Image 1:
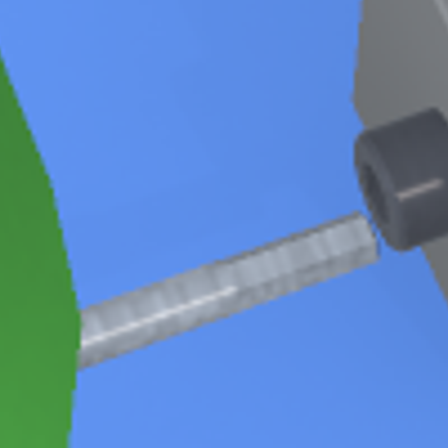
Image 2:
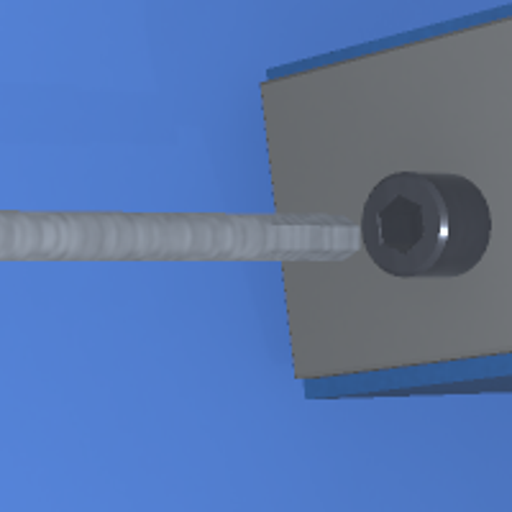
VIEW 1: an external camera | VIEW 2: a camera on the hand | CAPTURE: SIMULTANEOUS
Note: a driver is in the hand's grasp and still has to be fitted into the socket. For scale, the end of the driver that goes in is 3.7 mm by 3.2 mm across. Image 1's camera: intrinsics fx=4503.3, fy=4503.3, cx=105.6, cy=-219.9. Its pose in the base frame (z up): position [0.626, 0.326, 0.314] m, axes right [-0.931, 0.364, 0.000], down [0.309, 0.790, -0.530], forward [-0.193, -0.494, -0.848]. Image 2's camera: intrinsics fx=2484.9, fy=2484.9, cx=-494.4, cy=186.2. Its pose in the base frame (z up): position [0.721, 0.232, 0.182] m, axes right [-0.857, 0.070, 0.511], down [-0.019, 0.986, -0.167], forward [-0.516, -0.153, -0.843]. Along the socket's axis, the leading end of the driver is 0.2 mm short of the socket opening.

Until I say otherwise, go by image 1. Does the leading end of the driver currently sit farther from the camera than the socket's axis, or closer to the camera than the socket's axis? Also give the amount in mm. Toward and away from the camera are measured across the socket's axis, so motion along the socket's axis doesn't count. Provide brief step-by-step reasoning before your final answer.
Image 1: tip at (370, 235), socket at (375, 194)
Image 2: tip at (344, 237), socket at (400, 224)
Let g be the gap along the axis, d the offset away from image 1's camera, and s the offset downward in image 1
s ≈ 2.4 mm
In image 1 it looks 1.2 mm out along the axis: 0.98 g + 0.22 d = 1.2
In image 2 it looks 4.1 mm out along the axis: 0.63 g + 0.75 d + 0.19 s = 4.1
Solving: g = 0.2 mm, d = 4.7 mm
Final answer: farther, 4.7 mm

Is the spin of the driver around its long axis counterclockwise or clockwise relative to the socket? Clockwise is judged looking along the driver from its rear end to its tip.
clockwise
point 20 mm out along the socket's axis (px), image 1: (84, 297)
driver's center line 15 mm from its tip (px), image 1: (156, 312)
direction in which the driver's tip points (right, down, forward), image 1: [0.93, -0.31, 0.20]
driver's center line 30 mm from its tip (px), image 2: (64, 236)
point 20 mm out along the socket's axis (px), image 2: (217, 221)
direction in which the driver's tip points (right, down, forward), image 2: [0.85, 0.01, 0.52]
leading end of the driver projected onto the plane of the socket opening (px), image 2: (346, 237)
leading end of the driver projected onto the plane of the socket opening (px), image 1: (372, 234)
